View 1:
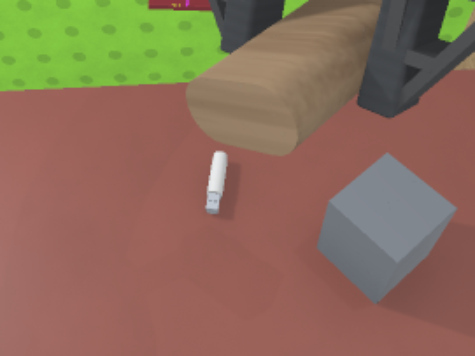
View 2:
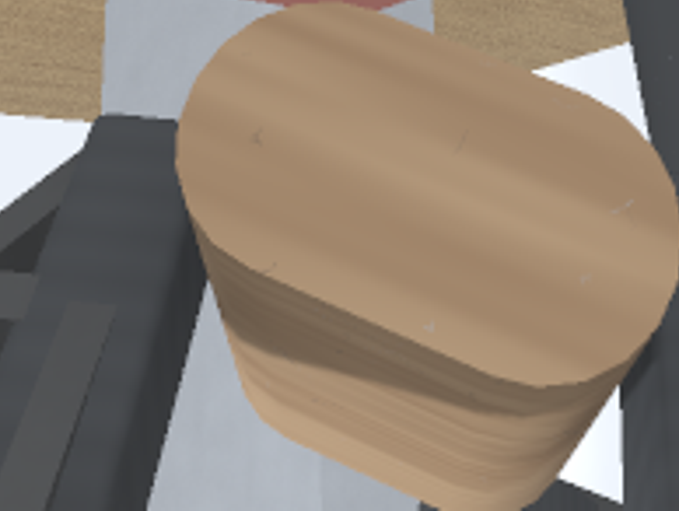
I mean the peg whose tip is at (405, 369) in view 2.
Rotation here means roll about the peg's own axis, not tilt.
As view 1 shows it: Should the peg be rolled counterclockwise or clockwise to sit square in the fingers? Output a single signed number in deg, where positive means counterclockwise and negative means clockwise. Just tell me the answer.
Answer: -16
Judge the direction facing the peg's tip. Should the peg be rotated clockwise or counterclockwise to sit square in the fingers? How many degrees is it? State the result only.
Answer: Clockwise, 16°
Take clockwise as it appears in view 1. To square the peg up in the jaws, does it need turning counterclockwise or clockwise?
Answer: Clockwise
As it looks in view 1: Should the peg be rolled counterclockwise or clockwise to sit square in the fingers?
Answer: Clockwise
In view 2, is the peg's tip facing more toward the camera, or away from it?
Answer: Away
